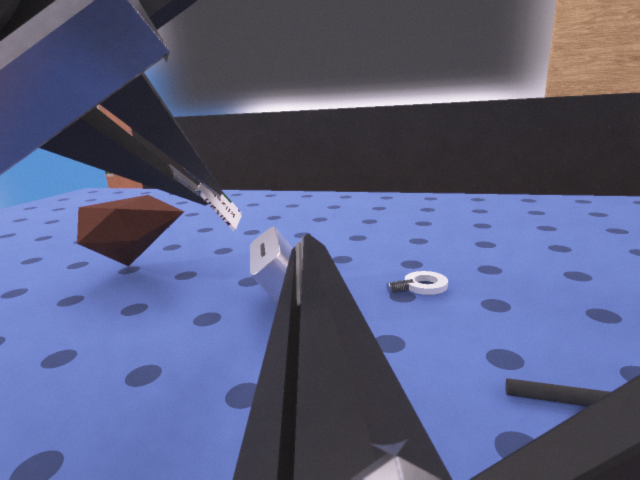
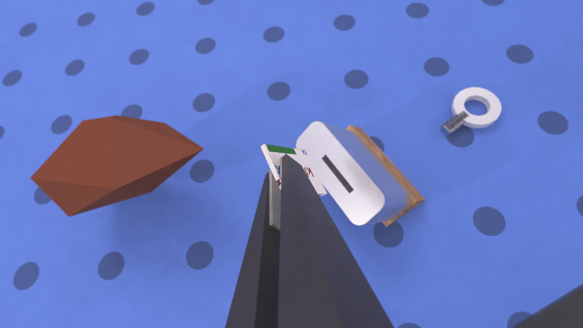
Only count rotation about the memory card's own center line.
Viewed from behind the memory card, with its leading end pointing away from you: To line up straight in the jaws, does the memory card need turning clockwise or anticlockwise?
anticlockwise
